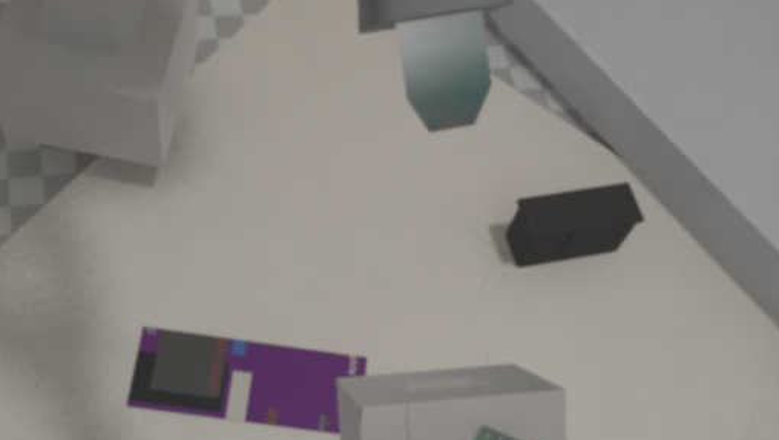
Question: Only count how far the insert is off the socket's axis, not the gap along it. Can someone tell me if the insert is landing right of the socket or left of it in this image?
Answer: It's landing right of it.

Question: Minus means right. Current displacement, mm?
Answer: -2 mm

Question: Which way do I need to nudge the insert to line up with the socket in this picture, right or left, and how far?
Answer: Left, 2 mm

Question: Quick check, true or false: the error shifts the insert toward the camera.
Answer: True

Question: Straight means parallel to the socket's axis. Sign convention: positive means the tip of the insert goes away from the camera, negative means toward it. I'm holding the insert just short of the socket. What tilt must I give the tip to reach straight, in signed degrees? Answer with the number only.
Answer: -6

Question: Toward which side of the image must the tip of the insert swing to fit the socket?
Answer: Left

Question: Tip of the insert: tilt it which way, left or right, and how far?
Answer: 6° to the left

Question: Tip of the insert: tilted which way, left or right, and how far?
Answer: 6° to the right
